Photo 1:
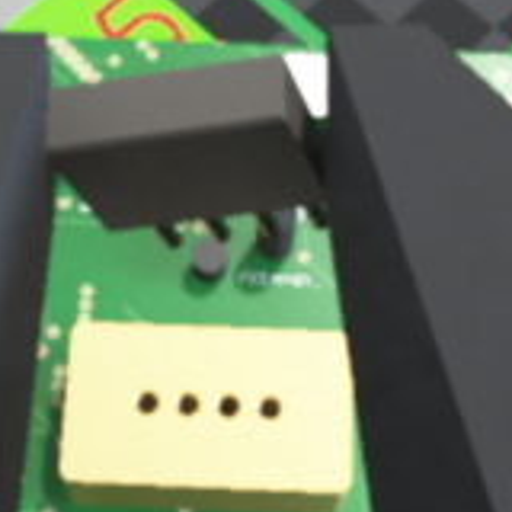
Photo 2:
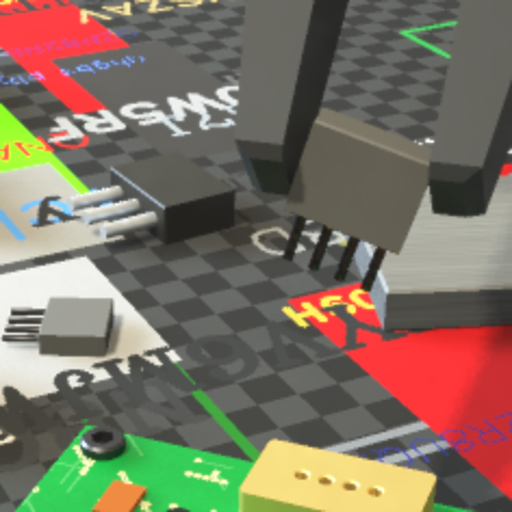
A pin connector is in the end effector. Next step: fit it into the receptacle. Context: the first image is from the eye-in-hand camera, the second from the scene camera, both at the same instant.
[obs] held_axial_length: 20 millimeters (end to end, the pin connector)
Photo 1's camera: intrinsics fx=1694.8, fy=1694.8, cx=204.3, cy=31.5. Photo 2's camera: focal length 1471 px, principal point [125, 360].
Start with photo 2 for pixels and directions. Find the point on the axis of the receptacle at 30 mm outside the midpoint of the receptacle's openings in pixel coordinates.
[349, 292]

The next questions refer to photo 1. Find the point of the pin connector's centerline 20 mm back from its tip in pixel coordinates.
[161, 103]

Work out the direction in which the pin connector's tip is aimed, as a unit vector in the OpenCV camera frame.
[0.27, 0.48, 0.83]

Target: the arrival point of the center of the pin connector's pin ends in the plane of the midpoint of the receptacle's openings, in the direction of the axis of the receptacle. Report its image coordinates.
[238, 380]

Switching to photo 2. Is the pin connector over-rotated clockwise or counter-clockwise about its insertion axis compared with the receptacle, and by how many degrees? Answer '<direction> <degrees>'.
counter-clockwise 4

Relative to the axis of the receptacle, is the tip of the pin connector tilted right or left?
left

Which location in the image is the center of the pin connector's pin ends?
[326, 273]

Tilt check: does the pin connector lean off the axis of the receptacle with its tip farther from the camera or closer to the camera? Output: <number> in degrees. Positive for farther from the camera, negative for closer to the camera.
+4

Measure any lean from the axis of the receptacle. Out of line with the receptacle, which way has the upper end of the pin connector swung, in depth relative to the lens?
Toward the lens

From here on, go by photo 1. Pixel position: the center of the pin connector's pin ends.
[246, 231]

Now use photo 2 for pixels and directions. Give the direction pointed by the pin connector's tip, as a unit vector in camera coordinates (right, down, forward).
[-0.22, 0.77, 0.59]

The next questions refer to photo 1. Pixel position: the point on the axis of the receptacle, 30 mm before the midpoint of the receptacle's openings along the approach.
[208, 278]

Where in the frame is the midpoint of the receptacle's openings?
[208, 405]

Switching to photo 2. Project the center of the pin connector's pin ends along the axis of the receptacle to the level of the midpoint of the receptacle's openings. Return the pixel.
[315, 488]

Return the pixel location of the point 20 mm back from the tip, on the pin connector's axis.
[378, 136]

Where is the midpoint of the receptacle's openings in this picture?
[338, 482]

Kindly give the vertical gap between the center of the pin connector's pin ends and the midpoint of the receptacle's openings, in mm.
33.3 mm

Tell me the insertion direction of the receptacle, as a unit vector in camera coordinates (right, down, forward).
[0.03, 0.86, 0.52]

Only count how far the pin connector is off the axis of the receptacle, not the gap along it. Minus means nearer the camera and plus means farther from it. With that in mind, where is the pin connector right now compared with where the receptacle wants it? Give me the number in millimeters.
-1.5 mm
